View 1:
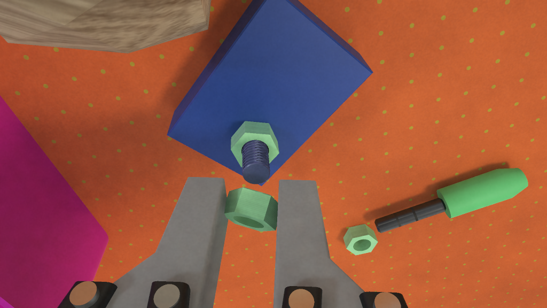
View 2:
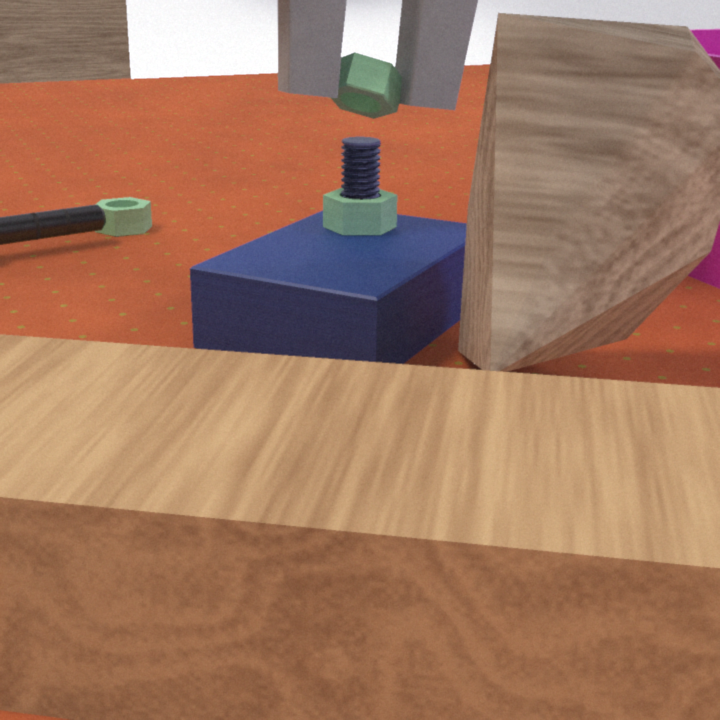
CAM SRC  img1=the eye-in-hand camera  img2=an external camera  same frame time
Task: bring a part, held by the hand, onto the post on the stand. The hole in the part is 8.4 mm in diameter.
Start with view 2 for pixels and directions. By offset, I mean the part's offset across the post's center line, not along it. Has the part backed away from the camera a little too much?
Yes
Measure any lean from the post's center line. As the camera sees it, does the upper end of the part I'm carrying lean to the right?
Yes
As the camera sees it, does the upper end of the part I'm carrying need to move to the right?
No
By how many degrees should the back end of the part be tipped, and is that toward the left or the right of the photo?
14°, toward the left.
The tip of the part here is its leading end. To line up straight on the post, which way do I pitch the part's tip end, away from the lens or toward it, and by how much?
Away from the lens, 31°
